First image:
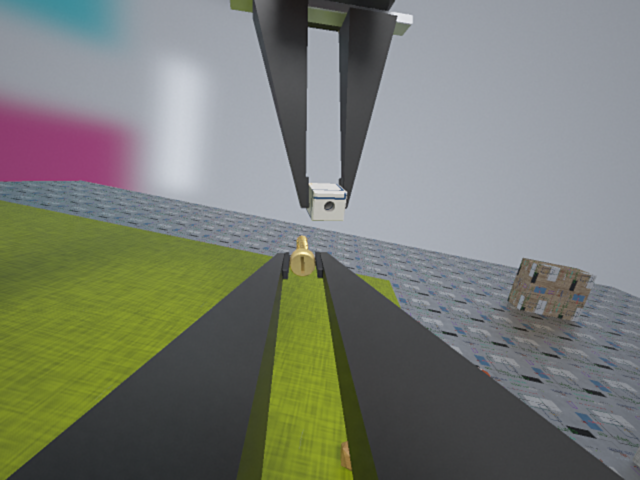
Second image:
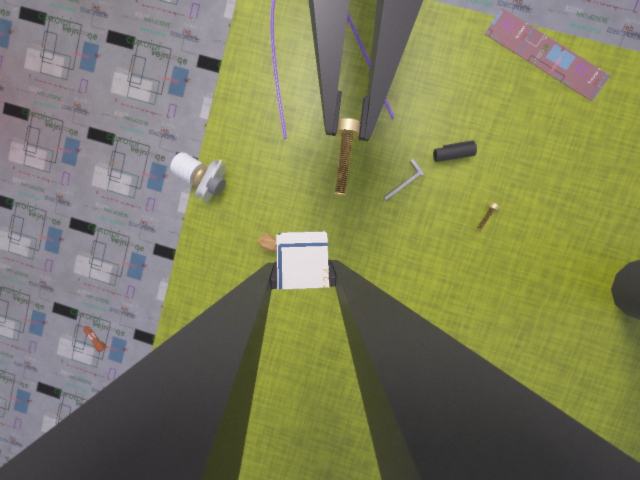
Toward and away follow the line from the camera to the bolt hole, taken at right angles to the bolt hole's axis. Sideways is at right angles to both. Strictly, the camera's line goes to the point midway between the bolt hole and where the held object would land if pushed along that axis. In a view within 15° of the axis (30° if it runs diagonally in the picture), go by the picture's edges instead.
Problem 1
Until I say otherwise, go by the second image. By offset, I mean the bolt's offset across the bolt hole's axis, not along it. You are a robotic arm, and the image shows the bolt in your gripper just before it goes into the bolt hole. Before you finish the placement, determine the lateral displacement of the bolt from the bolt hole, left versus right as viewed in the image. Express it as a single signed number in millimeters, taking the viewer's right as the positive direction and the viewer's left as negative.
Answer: +18.2 mm

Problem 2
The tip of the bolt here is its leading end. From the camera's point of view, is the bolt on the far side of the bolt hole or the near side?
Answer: The far side

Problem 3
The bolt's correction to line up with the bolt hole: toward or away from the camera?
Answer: Toward

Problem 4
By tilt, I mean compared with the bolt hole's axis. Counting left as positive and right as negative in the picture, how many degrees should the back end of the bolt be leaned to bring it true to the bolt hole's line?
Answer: 9°

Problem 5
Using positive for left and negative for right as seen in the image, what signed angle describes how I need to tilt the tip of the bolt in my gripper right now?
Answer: -9°

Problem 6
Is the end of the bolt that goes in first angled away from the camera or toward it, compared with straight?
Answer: away

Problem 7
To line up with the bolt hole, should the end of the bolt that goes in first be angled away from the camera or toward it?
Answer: toward
